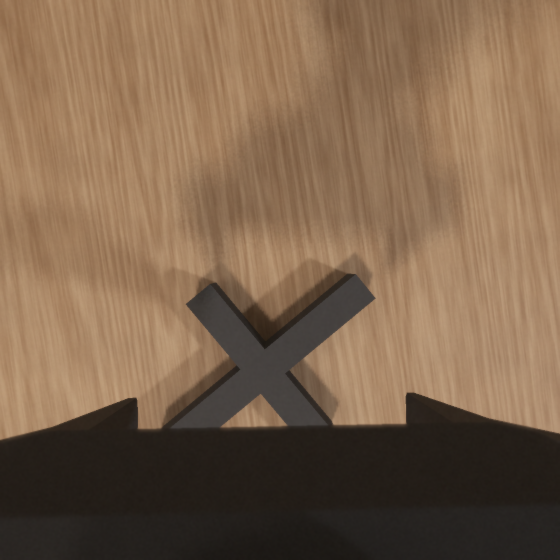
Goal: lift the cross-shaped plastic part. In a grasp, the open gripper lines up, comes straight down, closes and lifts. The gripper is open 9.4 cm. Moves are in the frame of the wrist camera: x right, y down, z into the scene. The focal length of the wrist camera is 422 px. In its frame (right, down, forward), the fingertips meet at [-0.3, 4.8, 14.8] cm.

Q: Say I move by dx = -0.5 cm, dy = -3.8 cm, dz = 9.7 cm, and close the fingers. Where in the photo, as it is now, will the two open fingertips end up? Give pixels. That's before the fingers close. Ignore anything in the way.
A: [186, 298] and [347, 296]

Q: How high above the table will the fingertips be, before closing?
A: 1.0 cm

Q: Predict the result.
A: A finger hits the cross-shaped plastic part on the way in.

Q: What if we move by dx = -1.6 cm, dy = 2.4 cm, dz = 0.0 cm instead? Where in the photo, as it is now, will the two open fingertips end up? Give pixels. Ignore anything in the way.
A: [92, 486] and [359, 480]

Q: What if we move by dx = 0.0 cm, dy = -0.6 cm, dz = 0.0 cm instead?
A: [138, 400] and [405, 395]
